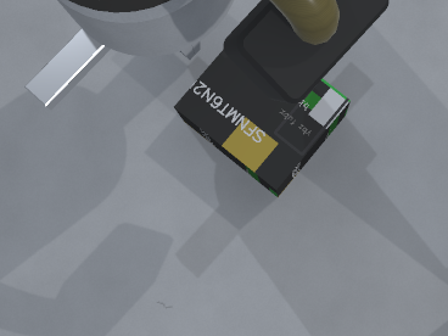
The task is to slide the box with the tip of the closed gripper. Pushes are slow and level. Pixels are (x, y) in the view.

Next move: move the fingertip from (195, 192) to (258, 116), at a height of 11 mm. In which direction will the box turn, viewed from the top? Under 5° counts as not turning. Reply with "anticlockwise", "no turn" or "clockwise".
no turn
